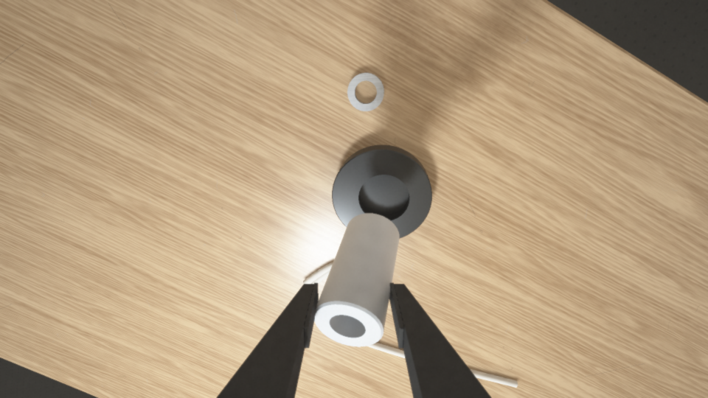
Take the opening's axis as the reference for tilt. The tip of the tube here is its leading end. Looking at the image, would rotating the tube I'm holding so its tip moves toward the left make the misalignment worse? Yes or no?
No

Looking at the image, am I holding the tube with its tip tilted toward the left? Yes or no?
No

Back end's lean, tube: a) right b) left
b

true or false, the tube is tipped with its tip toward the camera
true

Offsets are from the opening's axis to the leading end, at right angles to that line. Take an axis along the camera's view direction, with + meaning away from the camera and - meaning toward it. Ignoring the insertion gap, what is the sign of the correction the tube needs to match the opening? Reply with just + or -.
-

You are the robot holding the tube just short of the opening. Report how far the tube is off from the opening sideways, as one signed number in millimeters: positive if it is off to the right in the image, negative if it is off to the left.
-6 mm
